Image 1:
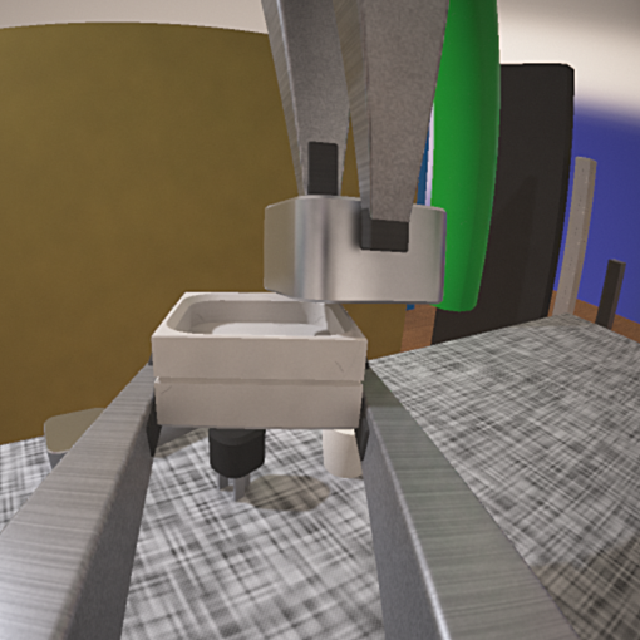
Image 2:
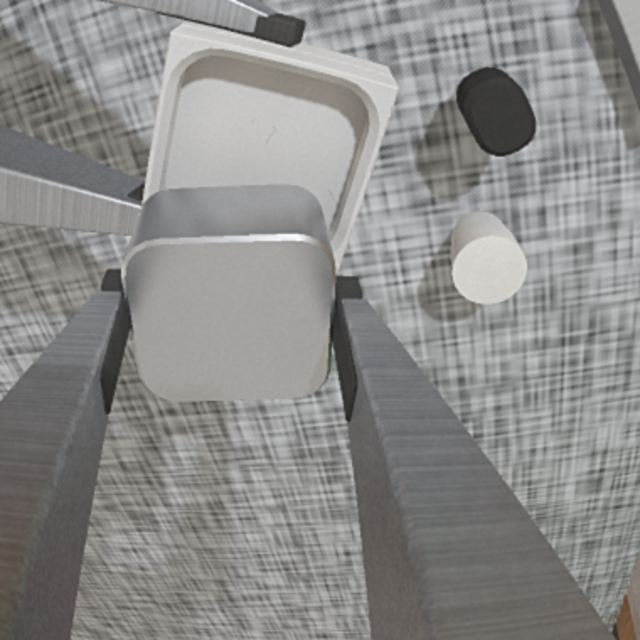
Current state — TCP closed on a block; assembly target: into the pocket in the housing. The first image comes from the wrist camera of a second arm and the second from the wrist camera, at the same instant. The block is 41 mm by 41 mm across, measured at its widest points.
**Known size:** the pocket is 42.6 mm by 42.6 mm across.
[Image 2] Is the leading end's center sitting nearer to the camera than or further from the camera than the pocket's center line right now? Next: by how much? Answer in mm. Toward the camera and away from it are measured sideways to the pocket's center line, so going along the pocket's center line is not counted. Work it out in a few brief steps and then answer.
Image 2: leading end at (233, 265), pocket at (259, 163)
Image 1: leading end at (349, 294), pocket at (259, 310)
Let g be the gap along the axis, d the offset away from image 2's camera, and s the offset to the right in image 2
s ≈ -0.5 mm
In image 2 it looks 24.4 mm out along the axis: 0.36 g + 0.93 d + 0.01 s = 24.4
In image 1 it looks 5.0 mm out along the axis: 0.97 g + 0.24 s = 5.0
Solving: g = 5.3 mm, d = 24.2 mm
Final answer: further, 24.2 mm
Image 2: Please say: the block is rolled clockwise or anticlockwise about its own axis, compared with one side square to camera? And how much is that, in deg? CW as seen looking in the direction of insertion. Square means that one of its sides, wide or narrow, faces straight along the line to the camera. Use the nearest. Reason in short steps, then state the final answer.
Across its leading end, its midline runs from (148, 268) to (318, 263)
Square to the camera, that would run from (148, 263) to (317, 268)
So it's rolled about 4° anticlockwise
Final answer: anticlockwise, 4°
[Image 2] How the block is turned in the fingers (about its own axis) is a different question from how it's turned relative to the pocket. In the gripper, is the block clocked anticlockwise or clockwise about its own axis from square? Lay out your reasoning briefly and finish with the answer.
Across its leading end, its midline runs from (148, 268) to (318, 263)
Square in the fingers, that would run from (148, 263) to (317, 268)
So it's rolled about 4° anticlockwise
Final answer: anticlockwise
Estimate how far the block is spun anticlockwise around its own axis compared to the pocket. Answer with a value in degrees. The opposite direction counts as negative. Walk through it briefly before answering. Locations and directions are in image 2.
Across its leading end, its midline runs from (148, 268) to (318, 263)
Matched to the pocket, that would run from (148, 250) to (314, 281)
So it's rolled about 14° anticlockwise
Final answer: 14
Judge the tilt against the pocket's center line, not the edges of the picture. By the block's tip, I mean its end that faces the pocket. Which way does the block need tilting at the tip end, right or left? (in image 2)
Right
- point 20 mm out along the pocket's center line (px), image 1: (260, 237)
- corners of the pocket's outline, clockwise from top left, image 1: (193, 294), (327, 296), (351, 334), (167, 331)
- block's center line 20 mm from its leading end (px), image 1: (351, 221)
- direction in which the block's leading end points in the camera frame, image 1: [-0.01, 0.96, 0.27]
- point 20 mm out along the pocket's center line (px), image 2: (251, 199)
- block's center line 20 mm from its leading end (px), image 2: (231, 316)
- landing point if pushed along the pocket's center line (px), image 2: (235, 255)
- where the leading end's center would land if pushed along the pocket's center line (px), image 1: (347, 313)
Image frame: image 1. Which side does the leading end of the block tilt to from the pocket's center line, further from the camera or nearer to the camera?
nearer
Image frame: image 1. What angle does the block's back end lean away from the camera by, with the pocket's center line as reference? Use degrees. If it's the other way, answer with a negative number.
6
